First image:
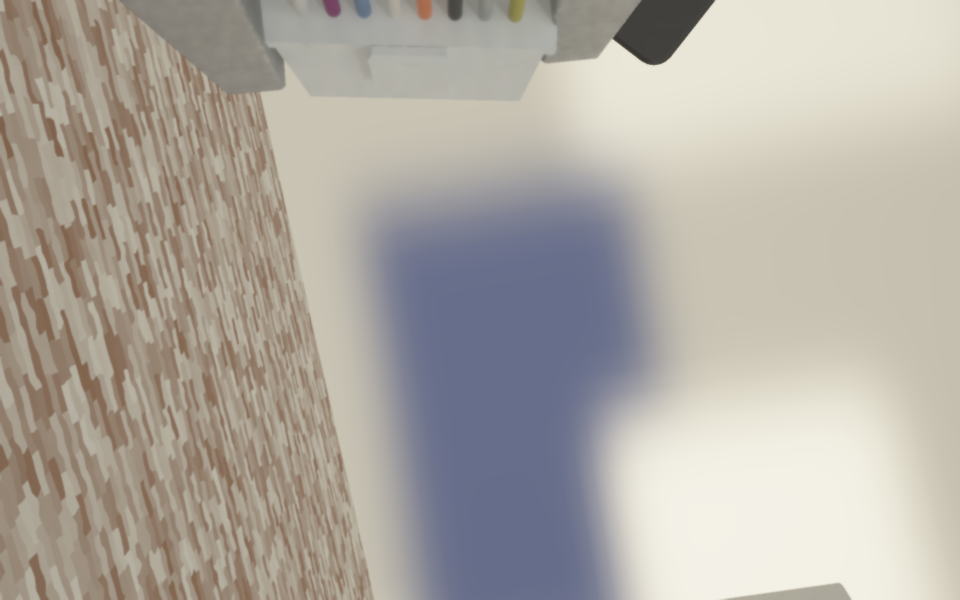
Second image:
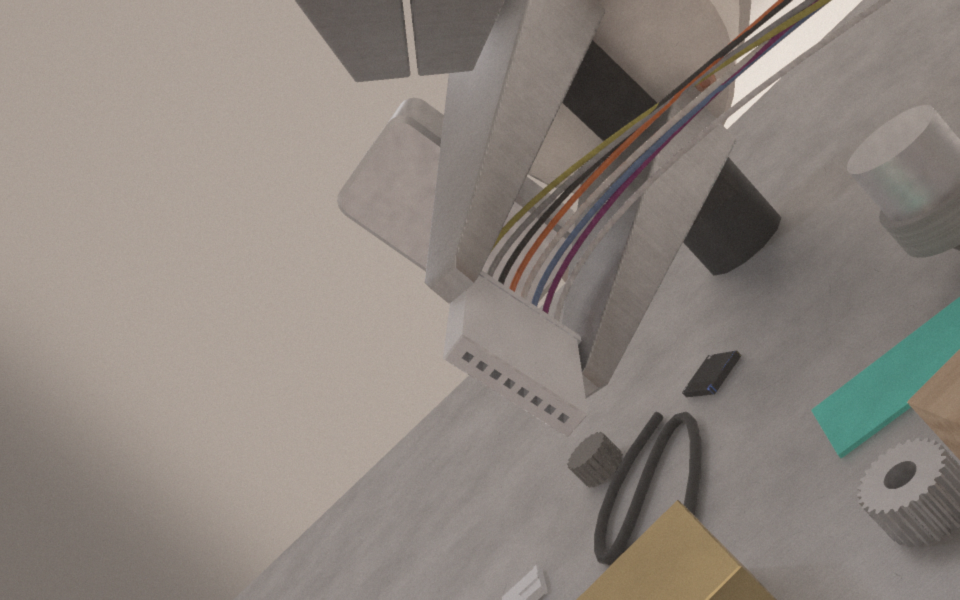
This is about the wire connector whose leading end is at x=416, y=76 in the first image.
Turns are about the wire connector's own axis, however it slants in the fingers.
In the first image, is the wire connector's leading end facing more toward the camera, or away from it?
away
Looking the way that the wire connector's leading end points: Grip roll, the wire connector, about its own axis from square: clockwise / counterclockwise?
clockwise
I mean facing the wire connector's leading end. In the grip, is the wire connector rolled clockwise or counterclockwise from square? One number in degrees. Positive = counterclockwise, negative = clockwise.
7.0
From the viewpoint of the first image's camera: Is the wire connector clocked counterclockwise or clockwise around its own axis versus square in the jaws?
clockwise
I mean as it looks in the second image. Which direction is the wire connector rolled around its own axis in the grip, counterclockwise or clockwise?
counterclockwise
